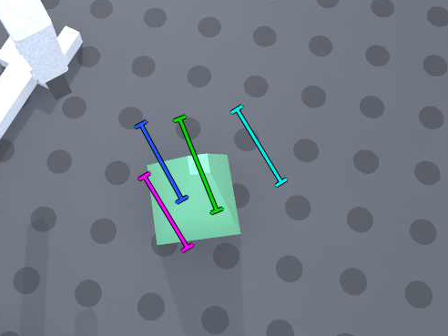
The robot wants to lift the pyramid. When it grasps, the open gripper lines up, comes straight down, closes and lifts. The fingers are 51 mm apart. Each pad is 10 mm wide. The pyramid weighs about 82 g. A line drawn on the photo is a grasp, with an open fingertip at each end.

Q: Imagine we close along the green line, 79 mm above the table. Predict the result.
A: The fingers miss it, and close on air.
